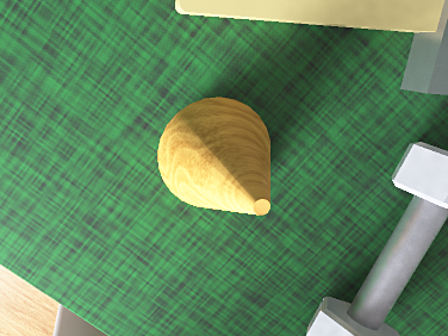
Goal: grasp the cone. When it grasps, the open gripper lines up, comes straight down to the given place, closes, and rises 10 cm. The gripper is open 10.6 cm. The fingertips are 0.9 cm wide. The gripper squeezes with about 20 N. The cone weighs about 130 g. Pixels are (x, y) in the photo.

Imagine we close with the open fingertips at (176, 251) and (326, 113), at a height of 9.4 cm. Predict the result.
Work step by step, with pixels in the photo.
Way in: clear.
The fingers overlap it by 2.2 cm from their tips.
Width at the pads: 2.2 cm
Once gripped, the pads press on it about 20° from head-on.
Weight: about 130 g
Center of mass: (224, 165), 0.4 cm horizontally from the middle of where it's gripped
The pads can hold that.
Answer: It's held firmly, and lifts cleanly.
